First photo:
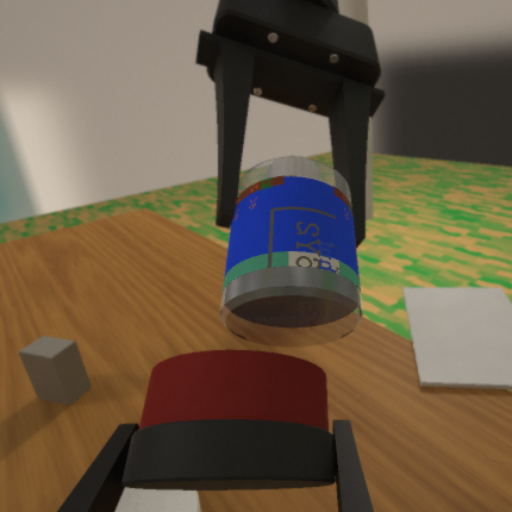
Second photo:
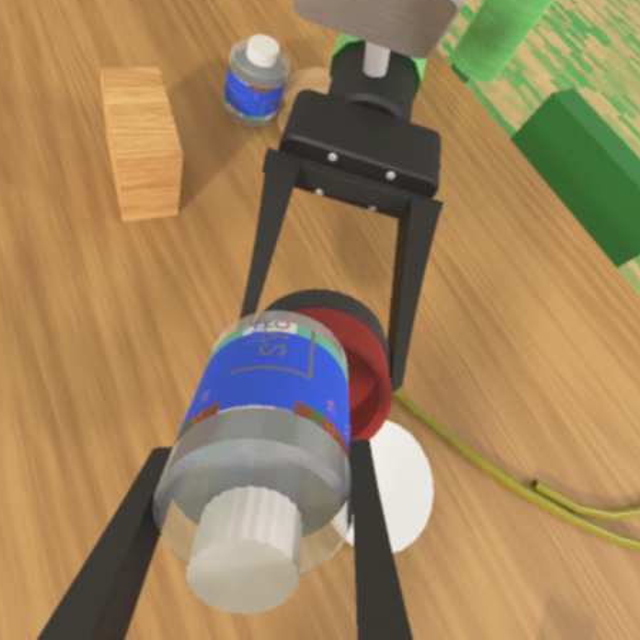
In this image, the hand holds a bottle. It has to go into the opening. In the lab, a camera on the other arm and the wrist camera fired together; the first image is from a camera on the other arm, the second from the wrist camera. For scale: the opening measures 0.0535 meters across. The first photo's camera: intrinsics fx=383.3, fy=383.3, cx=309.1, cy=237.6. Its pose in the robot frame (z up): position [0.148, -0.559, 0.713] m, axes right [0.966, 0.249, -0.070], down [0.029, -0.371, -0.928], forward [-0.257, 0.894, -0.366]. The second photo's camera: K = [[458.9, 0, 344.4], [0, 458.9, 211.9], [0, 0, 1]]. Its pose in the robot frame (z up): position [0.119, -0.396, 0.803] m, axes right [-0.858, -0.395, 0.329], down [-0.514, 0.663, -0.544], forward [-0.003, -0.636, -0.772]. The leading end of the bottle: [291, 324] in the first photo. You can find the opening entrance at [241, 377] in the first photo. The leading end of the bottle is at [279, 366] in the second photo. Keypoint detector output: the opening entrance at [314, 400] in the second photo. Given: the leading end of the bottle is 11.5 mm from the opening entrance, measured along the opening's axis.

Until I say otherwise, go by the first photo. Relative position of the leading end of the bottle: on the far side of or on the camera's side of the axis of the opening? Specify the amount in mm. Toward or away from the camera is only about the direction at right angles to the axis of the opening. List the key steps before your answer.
The first photo: leading end at [291, 324], opening at [241, 377]
The second photo: leading end at [279, 366], opening at [314, 400]
Let g be the gap along the axis, d the offset away from the first photo's camera, and s the offset to the right in the first photo
s ≈ 16.7 mm
In the first photo it looks 17.3 mm out along the axis: 0.97 g - 0.26 d + 0.01 s = 17.3
In the second photo it looks -11.0 mm out along the axis: 0.67 g + 0.74 d - 0.1 s = -11.0
Solving: g = 11.5 mm, d = -23.0 mm
Answer: Camera's side, 23.0 mm

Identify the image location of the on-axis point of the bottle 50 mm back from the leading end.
[293, 210]

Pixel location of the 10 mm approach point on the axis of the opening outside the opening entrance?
[243, 351]

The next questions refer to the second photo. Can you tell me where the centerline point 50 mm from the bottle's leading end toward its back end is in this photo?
[257, 493]

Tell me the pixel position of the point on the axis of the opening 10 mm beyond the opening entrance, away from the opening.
[313, 419]

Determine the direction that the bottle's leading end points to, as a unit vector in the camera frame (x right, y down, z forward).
[-0.02, -0.34, 0.94]

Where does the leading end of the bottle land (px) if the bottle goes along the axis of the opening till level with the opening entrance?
[283, 346]

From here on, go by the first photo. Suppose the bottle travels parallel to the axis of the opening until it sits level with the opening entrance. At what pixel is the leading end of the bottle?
[291, 358]
